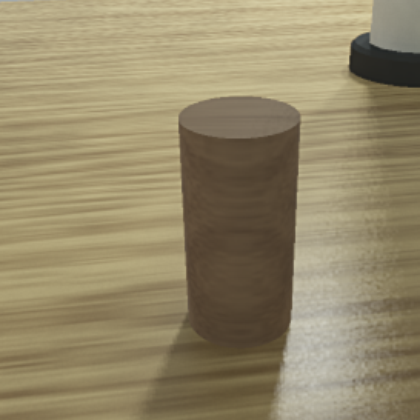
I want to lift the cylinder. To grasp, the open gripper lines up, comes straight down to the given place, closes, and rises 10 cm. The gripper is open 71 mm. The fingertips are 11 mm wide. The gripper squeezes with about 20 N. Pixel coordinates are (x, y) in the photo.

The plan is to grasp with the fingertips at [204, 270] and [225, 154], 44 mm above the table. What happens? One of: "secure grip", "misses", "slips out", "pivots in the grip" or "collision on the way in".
secure grip
